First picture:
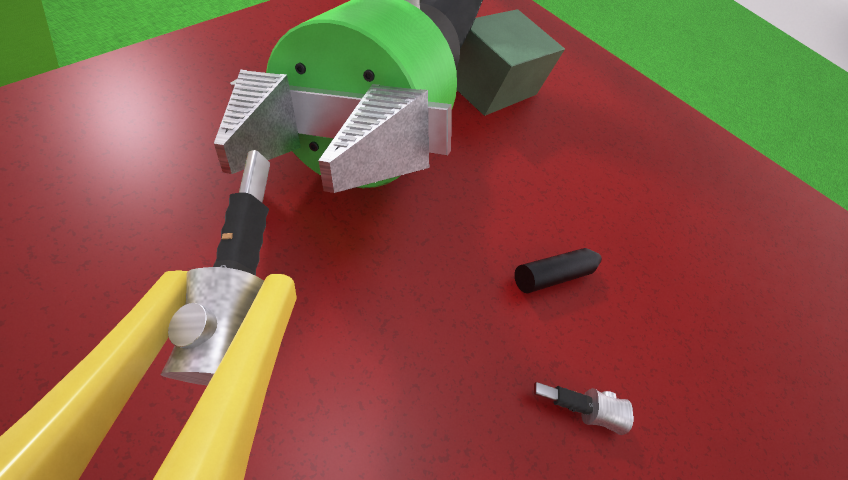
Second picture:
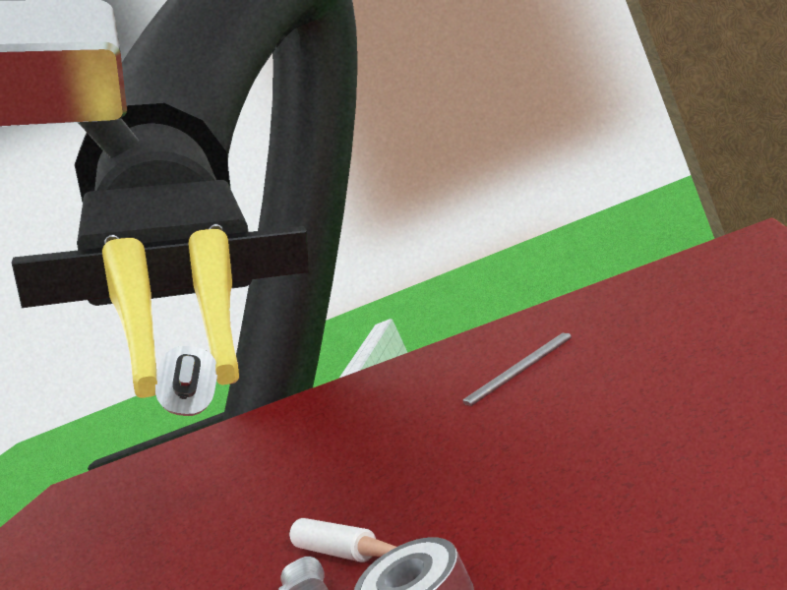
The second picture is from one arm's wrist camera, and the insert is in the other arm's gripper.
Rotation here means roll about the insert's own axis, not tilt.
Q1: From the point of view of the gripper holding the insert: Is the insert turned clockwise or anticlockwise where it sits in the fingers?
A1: anticlockwise

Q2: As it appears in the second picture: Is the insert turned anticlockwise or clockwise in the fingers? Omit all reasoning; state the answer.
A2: clockwise

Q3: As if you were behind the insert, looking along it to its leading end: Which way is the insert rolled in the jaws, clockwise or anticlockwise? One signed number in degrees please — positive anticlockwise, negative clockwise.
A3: +17

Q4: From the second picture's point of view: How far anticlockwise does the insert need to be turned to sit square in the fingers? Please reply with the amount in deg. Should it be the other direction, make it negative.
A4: +17
